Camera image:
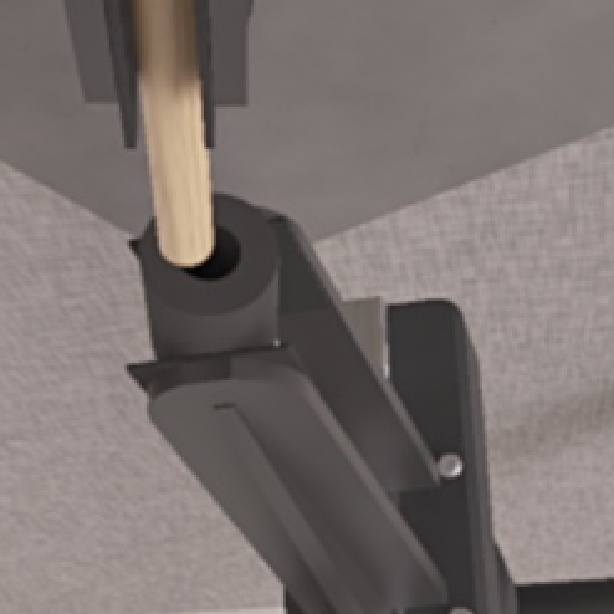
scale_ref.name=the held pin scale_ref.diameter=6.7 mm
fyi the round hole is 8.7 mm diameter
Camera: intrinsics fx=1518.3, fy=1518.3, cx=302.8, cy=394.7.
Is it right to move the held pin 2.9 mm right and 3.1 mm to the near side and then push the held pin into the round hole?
Not yet. That move goes the wrong way. Shift the held pin 2.9 mm right and 3.1 mm to the far side. Then guide it straight in.
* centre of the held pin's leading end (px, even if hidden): (186, 244)
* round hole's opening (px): (209, 252)
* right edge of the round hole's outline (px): (241, 250)
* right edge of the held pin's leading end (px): (206, 243)
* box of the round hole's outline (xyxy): [176, 224, 241, 281]
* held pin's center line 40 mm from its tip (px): (169, 58)
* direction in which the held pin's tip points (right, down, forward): [-0.03, 0.39, 0.92]
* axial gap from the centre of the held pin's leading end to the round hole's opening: 8.2 mm
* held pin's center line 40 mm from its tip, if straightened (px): (170, 55)
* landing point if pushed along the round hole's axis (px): (188, 275)
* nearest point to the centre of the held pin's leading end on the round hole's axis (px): (207, 222)
